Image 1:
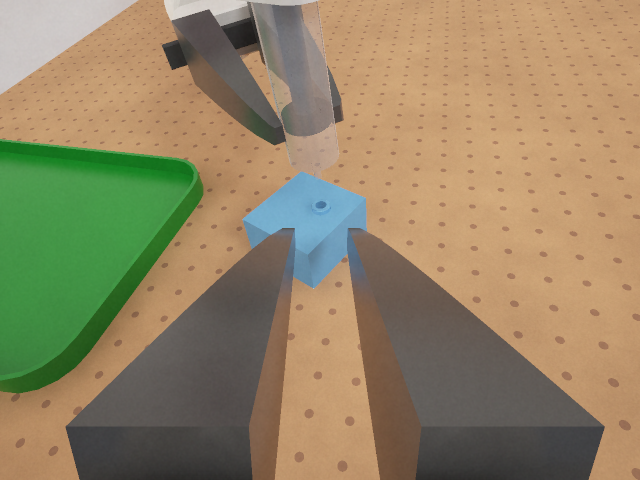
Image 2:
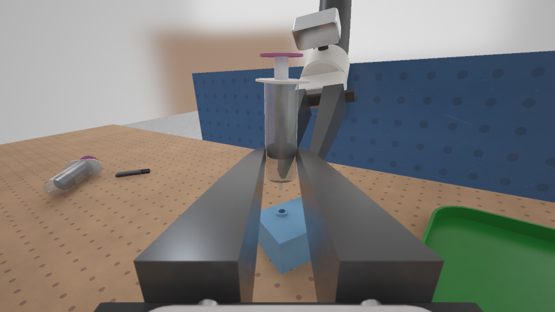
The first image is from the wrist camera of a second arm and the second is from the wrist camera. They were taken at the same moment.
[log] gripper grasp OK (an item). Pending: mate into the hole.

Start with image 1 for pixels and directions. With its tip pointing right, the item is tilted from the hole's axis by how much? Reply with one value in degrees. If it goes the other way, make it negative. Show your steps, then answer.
Tip at (318, 177)
50 mm back along its center line: (297, 72)
If it were straight, that would be at (304, 71)
The difference has a component of 6.8 px left
At about 2.65 px/mm, that's 6.8 / 2.65 = 2.6 mm
Its back end leans asin(2.6 / 50) = 3° that way, so its tip points right
Answer: 3
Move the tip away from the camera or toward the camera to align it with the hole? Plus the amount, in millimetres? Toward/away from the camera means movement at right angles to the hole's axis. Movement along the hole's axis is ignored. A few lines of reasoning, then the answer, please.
Image 1: tip at (318, 177), hole at (320, 204)
Image 2: tip at (280, 189), hole at (281, 211)
Let g be the gap along the axis, d the offset away from image 1's camera, and s the offset to the right in image 1
s ≈ 0.5 mm
In image 1 it looks 12.8 mm out along the axis: 0.76 g + 0.65 d = 12.8
In image 2 it looks 15.7 mm out along the axis: 0.84 g - 0.51 d + 0.17 s = 15.7
Solving: g = 17.9 mm, d = -1.2 mm
Answer: away, 1.2 mm
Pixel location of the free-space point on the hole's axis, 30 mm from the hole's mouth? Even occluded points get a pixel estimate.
(314, 154)
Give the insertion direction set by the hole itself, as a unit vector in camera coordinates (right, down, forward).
[0.11, 0.69, 0.72]
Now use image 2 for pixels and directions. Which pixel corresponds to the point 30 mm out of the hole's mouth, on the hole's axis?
(280, 175)
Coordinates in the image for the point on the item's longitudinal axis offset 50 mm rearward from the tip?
(281, 125)
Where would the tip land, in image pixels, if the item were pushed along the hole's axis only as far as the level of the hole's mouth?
(281, 210)
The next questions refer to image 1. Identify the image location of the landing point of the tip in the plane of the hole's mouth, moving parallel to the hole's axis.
(321, 206)
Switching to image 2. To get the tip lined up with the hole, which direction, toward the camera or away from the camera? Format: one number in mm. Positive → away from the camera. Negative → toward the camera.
-1.2
